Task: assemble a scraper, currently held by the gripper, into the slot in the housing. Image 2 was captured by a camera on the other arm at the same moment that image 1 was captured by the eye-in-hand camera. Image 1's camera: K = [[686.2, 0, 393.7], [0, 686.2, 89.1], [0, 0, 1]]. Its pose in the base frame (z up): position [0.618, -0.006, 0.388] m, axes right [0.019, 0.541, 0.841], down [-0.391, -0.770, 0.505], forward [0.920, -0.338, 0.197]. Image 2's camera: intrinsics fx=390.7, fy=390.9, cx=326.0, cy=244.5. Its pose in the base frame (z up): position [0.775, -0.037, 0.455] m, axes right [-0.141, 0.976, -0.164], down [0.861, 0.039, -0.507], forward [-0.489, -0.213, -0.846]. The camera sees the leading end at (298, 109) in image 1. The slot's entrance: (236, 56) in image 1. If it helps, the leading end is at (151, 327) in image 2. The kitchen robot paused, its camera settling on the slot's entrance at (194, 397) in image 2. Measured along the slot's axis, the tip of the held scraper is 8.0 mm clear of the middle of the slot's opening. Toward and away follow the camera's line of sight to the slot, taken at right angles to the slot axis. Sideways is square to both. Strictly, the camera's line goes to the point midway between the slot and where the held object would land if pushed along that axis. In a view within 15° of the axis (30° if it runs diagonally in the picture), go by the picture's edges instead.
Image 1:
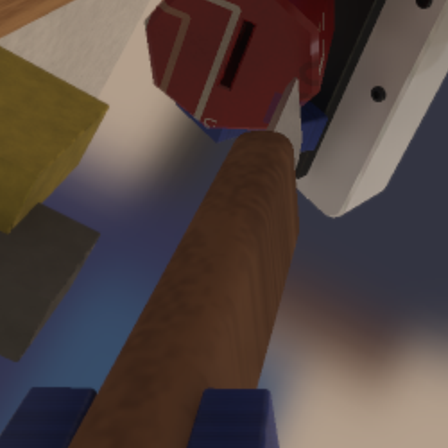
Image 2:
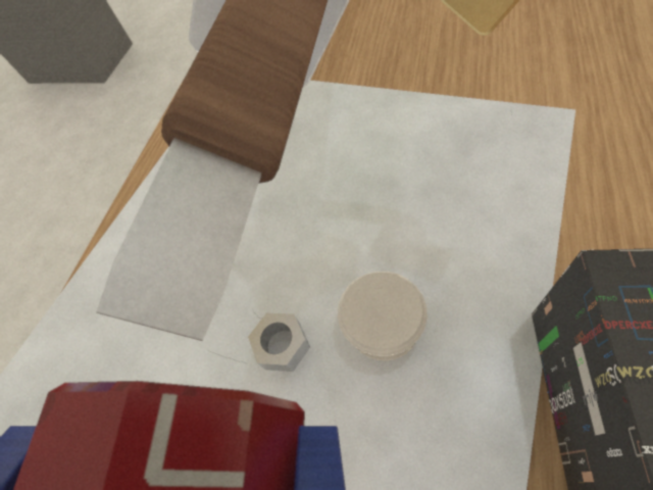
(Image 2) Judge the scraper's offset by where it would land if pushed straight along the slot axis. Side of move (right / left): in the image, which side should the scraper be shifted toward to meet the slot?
Right
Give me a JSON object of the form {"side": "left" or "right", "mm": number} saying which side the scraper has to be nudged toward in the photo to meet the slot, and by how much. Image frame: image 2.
{"side": "right", "mm": 9.0}
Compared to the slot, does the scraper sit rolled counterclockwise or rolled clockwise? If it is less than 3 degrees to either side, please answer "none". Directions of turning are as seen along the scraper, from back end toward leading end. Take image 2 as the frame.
counterclockwise
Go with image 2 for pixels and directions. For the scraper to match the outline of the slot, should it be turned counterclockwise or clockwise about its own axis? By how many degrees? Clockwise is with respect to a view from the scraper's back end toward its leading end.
25.7 degrees clockwise
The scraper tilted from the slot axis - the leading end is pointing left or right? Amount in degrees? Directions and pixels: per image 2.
7.2 degrees left
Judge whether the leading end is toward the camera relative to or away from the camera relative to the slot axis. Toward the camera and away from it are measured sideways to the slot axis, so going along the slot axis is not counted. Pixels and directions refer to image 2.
toward
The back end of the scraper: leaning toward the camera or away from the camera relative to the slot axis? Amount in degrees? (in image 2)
0.5 degrees away
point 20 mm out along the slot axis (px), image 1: (214, 98)
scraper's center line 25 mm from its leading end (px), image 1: (278, 160)
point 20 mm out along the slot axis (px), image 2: (213, 292)
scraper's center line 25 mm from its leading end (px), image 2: (203, 196)
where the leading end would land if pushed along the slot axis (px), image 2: (137, 382)
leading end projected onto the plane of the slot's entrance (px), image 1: (303, 92)
